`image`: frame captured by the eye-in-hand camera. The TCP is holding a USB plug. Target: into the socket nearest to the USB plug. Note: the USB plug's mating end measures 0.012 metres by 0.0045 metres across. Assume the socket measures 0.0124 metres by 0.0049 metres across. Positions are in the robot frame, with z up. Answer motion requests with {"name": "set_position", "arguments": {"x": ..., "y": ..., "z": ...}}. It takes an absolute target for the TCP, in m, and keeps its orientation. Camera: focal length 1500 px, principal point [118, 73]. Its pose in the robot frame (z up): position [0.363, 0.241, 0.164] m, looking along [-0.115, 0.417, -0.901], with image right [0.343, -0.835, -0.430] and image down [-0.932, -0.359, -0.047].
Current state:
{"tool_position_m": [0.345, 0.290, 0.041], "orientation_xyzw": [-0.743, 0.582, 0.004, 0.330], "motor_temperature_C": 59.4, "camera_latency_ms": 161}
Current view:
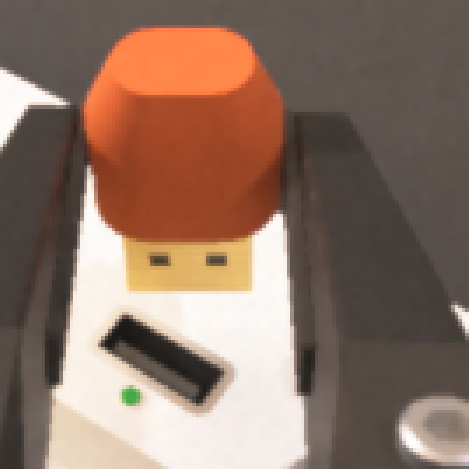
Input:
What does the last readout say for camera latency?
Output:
161 ms

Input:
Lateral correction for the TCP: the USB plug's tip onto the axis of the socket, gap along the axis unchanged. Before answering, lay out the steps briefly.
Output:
Now at [0.345, 0.290, 0.041]
Move by [-0.003, 0.000, 0.003]
x: 0.345 - 0.003 = 0.342
y: 0.290 + 0.000 = 0.290
z: 0.041 + 0.003 = 0.044
Answer: {"name": "set_position", "arguments": {"x": 0.342, "y": 0.290, "z": 0.044}}
